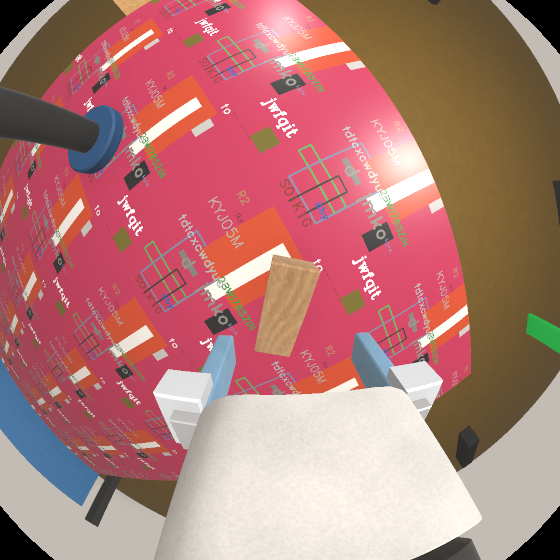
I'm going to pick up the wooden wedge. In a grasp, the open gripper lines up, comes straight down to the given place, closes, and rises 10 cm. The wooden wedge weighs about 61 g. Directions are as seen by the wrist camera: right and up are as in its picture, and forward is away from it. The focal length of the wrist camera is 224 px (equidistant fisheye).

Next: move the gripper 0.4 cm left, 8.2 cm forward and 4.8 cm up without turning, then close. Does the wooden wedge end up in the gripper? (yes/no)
yes
